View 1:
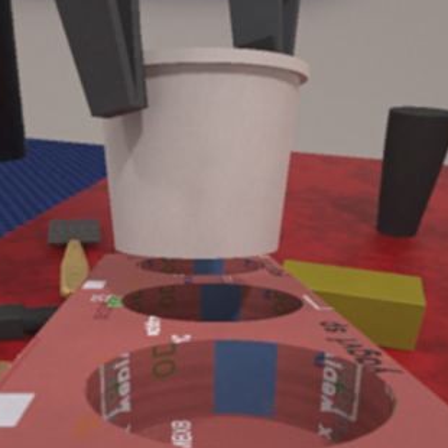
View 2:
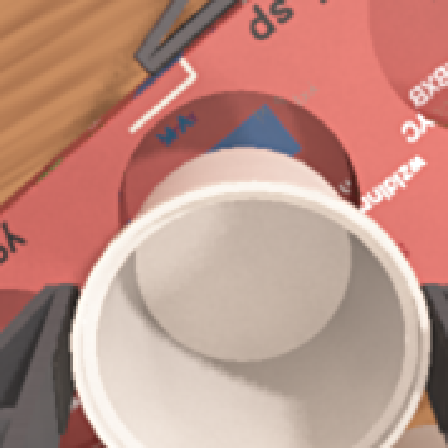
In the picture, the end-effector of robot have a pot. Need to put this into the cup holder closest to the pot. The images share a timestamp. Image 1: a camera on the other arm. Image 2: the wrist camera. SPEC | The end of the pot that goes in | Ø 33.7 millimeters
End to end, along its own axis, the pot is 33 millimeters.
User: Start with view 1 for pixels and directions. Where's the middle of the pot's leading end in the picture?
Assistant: (195, 247)
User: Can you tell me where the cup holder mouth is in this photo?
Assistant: (211, 299)
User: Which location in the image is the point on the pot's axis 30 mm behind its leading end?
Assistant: (197, 90)
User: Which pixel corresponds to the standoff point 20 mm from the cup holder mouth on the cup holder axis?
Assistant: (213, 201)
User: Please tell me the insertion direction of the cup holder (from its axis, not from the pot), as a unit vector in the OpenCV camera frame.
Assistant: [0.00, 0.96, 0.29]
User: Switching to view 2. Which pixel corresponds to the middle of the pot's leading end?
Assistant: (243, 261)
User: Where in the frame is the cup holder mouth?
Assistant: (240, 213)
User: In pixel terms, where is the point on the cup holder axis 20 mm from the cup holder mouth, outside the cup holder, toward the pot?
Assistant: (243, 256)
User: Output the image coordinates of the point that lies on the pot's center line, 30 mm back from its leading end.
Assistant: (250, 345)
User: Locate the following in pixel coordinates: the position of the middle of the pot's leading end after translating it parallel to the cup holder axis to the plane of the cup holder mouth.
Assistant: (241, 238)
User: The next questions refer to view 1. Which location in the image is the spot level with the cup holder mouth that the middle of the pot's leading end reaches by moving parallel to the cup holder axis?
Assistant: (195, 297)
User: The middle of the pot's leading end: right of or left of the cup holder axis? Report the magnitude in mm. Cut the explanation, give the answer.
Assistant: Left, 3.3 mm
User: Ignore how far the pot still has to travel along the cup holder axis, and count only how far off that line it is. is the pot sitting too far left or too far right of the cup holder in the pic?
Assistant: too far left
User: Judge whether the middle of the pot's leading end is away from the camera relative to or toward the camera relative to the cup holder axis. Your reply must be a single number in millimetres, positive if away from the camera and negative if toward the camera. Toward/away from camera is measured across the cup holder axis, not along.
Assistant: 2.2
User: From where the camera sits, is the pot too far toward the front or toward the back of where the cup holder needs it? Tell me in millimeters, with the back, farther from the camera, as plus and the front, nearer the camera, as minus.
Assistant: +2.2 mm
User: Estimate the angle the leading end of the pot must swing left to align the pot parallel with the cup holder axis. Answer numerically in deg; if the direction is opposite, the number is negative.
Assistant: 0
